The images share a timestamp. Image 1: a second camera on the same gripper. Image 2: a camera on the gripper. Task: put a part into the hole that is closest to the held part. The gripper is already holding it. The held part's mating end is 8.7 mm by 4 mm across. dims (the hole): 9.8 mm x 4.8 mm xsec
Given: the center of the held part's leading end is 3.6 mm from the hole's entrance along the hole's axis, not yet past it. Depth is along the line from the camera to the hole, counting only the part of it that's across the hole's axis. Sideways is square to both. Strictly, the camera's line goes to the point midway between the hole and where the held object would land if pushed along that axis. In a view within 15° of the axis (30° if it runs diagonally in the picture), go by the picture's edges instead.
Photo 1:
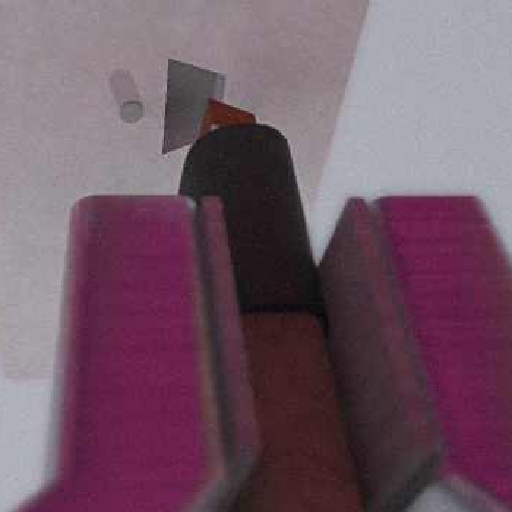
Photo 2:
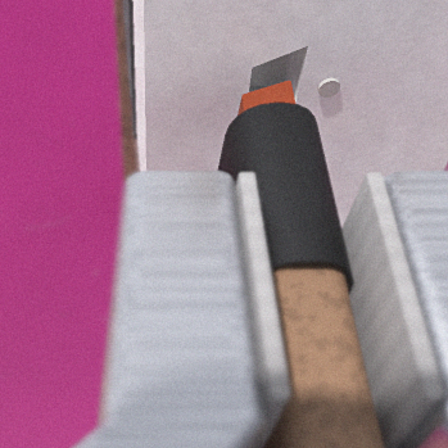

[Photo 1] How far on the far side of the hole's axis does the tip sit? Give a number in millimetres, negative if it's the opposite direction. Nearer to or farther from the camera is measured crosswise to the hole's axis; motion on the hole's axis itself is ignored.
0.8

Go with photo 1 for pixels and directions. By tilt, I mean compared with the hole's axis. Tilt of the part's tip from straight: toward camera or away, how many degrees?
Toward, 2°

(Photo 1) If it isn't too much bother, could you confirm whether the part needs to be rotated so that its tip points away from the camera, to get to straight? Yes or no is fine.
Yes

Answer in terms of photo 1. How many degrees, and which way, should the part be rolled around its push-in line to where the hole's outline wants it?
5° counterclockwise.

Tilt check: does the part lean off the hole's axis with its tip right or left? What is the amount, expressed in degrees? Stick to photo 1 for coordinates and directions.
1 degree left

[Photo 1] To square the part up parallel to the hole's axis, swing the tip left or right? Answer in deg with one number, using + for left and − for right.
-1

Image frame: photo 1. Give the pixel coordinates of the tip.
(222, 138)

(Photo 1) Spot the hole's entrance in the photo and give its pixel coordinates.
(193, 107)

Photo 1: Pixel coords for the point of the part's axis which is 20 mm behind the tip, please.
(256, 338)

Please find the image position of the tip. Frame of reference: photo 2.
(257, 117)

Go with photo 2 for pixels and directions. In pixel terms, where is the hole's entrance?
(273, 90)

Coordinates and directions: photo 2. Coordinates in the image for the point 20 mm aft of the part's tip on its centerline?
(288, 292)

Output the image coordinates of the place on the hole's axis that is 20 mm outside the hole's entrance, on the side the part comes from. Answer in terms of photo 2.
(310, 261)

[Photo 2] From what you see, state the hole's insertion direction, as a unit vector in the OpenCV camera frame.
[-0.03, -0.87, 0.49]

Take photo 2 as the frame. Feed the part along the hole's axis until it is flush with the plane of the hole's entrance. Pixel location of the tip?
(252, 89)

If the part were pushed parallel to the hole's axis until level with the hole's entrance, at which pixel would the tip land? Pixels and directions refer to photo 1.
(217, 110)
